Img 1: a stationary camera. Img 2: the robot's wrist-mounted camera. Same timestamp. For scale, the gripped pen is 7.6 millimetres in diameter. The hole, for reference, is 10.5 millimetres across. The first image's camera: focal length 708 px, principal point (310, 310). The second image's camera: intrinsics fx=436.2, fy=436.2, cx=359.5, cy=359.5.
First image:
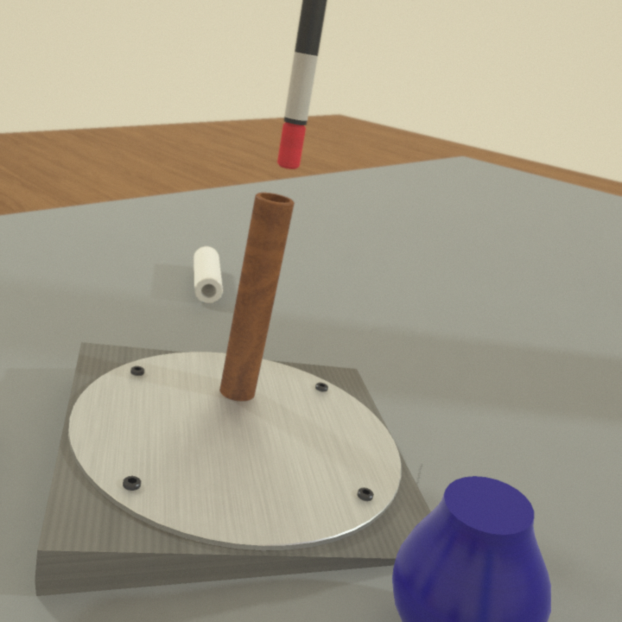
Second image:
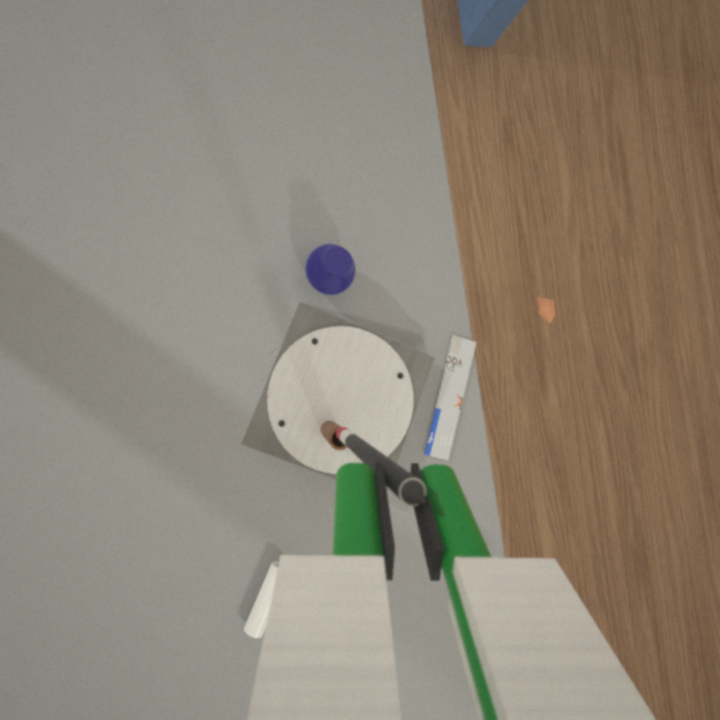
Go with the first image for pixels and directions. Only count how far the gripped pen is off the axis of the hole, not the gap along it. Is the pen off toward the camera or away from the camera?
toward the camera
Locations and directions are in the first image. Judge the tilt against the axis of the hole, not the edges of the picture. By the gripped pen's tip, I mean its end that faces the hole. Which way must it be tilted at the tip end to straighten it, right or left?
left
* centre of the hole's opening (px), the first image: (275, 198)
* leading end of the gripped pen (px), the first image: (287, 167)
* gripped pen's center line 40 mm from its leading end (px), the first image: (308, 41)
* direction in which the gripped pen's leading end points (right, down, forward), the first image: [-0.17, 0.92, 0.36]
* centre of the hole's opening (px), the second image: (340, 439)
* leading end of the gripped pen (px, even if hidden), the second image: (342, 433)
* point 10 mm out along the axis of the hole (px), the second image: (341, 440)
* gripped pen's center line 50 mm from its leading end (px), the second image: (357, 445)
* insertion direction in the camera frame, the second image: [-0.15, 0.08, 0.98]
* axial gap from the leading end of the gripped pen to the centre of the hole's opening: 12 mm
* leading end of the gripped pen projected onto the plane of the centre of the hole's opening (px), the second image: (340, 431)
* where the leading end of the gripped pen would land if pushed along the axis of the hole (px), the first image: (281, 202)
